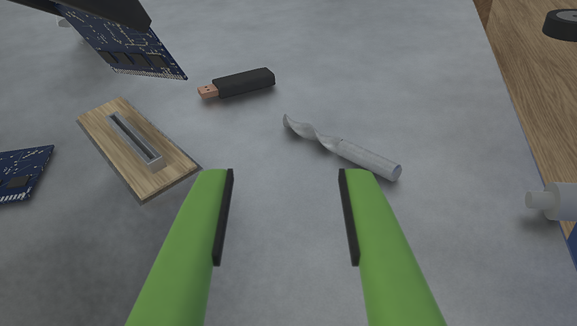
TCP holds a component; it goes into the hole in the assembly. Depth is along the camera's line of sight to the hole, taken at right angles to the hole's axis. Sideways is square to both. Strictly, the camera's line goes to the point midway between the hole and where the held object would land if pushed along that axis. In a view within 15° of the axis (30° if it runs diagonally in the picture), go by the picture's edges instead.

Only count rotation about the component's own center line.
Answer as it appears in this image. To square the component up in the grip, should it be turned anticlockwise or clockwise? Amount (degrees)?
6° clockwise
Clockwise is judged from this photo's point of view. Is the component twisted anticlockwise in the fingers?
yes
